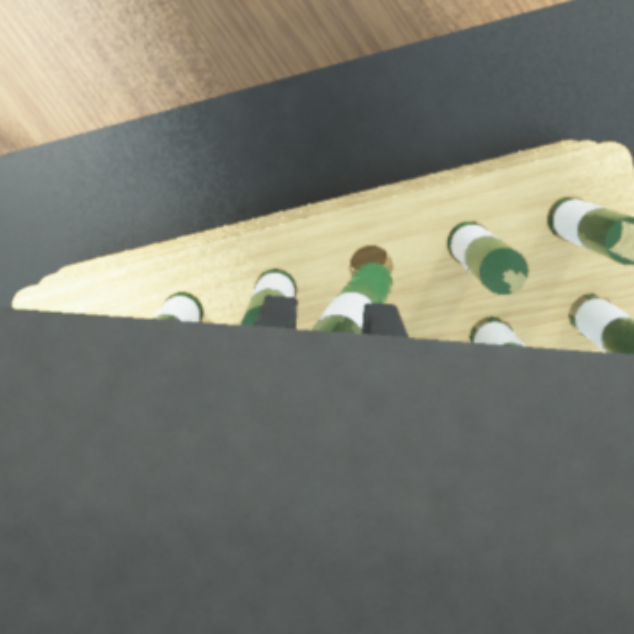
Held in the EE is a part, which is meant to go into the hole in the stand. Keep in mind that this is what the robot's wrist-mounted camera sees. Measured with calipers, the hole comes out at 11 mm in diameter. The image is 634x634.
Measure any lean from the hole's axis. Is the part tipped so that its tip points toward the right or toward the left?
Its tip points toward the right.
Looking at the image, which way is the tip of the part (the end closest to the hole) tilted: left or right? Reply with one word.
right
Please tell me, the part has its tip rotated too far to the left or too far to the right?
Too far to the right.
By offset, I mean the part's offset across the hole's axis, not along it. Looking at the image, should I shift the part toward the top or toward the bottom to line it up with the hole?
Shift it toward the top of the image.
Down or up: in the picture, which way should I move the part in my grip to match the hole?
up
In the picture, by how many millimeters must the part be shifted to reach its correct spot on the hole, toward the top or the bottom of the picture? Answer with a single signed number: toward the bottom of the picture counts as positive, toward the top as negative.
-2.0 mm
